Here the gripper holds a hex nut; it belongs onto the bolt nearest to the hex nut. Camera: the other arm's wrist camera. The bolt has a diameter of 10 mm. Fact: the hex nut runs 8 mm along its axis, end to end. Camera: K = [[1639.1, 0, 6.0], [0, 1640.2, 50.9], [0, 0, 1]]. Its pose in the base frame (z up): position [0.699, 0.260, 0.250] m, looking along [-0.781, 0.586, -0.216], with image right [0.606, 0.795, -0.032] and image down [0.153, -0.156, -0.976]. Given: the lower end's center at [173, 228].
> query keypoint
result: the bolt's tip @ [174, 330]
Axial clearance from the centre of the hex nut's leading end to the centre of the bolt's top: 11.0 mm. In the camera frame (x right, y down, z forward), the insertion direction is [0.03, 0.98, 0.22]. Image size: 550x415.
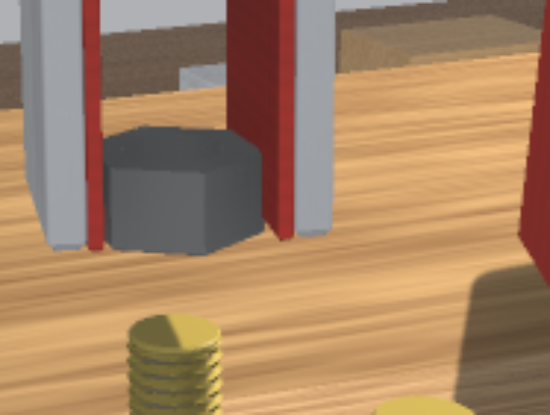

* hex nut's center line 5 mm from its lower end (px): [172, 181]
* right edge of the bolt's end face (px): [220, 330]
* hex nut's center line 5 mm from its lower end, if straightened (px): [172, 181]
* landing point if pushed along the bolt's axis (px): [174, 329]
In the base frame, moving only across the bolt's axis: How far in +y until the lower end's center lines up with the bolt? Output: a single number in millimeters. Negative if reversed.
0
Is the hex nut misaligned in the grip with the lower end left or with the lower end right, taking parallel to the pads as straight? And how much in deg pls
0 degrees
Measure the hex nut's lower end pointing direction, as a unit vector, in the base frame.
[0.00, 0.00, -1.00]
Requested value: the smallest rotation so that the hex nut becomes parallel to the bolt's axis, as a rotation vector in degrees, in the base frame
[0, 0, 0]
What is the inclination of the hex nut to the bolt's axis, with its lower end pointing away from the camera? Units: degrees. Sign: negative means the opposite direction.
0
